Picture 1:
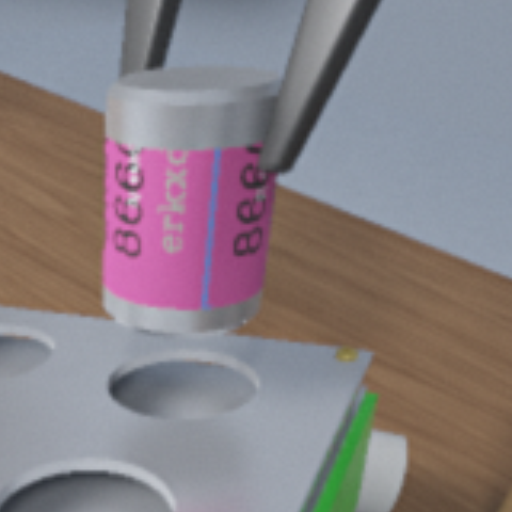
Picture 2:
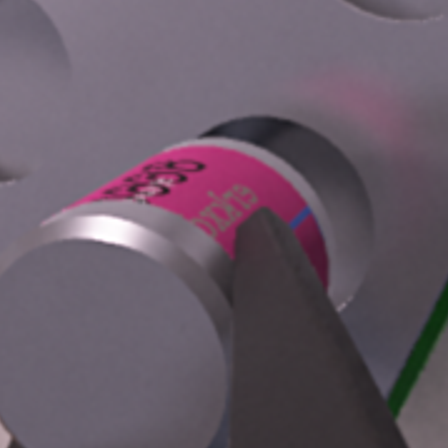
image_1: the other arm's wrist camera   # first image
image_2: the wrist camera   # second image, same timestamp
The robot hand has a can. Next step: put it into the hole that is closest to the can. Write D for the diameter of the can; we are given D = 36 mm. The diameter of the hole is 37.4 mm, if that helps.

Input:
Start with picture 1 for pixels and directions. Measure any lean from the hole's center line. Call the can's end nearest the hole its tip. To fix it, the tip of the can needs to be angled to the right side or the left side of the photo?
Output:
It needs to be angled to the right side.
